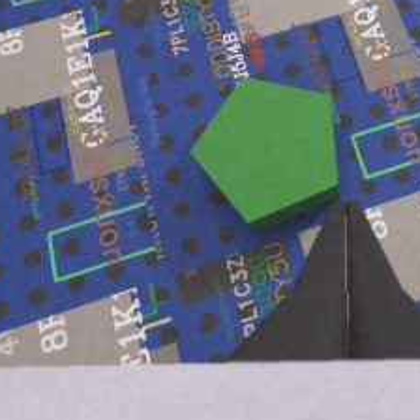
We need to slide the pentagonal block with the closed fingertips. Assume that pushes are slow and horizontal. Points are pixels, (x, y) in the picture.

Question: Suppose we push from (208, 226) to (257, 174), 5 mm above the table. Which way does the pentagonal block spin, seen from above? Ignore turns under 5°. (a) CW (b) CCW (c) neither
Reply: c
